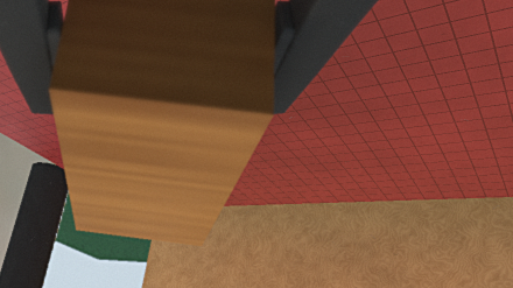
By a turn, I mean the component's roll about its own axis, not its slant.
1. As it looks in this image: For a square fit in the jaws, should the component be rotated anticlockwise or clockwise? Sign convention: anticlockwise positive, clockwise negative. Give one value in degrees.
7.8
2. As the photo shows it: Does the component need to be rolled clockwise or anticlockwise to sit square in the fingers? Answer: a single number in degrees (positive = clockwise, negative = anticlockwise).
-7.8
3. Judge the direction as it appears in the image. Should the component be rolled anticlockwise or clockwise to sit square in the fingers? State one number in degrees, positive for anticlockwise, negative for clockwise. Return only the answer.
7.8
